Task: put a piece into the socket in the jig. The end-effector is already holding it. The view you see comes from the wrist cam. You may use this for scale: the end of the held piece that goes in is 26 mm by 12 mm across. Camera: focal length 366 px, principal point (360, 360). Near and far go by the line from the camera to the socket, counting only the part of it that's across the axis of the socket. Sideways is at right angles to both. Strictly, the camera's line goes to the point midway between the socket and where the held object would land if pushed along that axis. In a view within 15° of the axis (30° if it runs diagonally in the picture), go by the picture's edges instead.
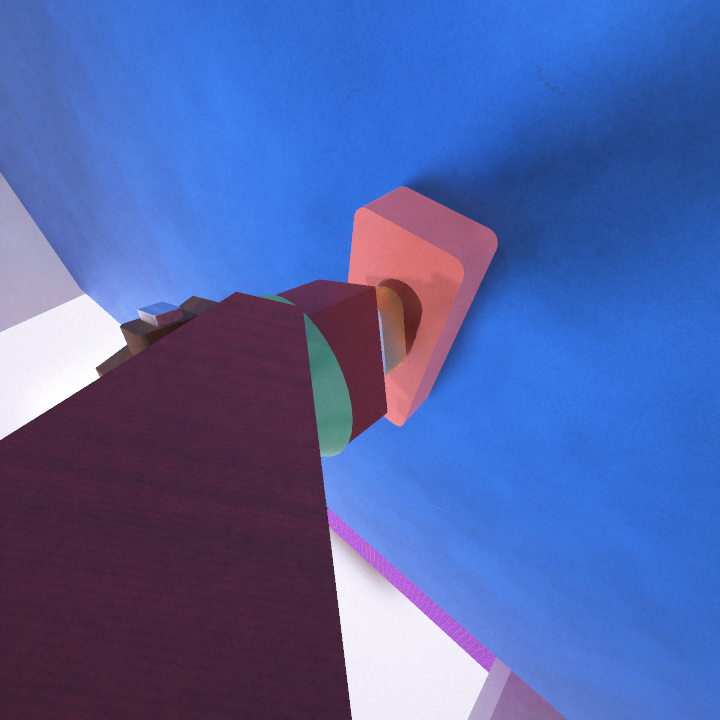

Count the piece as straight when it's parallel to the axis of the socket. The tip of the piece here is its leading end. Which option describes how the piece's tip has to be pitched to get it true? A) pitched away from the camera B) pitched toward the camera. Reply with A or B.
B

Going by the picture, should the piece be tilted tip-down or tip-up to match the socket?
tip-up

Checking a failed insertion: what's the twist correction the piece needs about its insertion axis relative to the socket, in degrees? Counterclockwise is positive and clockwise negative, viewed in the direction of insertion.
-26°

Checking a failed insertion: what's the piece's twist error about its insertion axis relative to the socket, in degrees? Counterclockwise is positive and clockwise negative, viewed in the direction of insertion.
26°

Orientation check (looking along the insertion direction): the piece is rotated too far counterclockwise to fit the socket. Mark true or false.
True

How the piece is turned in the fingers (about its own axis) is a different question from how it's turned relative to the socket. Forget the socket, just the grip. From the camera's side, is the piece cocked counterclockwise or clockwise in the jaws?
counterclockwise

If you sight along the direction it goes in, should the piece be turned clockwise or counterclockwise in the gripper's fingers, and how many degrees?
Clockwise, 26 degrees
